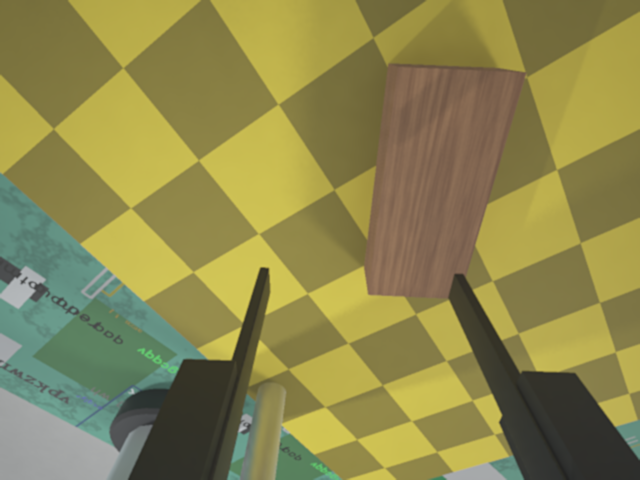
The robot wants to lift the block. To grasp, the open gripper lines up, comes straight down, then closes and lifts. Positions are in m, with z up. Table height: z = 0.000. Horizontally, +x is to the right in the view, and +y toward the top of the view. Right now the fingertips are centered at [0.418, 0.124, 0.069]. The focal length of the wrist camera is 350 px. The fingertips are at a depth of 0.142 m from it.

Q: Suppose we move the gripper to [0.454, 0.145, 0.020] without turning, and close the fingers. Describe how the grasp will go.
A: It's held firmly, and lifts cleanly.

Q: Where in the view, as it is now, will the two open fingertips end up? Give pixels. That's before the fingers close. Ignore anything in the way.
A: [352, 186] and [500, 191]

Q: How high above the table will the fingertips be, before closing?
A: 0.020 m

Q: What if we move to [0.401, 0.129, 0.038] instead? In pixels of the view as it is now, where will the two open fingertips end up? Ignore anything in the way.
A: [243, 230] and [396, 235]

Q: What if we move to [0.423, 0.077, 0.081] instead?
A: [283, 380] and [447, 386]

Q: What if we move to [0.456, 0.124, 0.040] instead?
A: [358, 243] and [511, 248]

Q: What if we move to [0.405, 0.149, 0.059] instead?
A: [236, 211] and [419, 216]

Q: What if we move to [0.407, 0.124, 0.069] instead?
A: [241, 278] and [420, 284]

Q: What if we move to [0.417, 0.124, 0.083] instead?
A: [262, 299] and [458, 306]

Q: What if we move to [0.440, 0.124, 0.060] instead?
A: [325, 266] and [495, 272]

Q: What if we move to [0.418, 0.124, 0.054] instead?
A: [275, 258] and [439, 263]
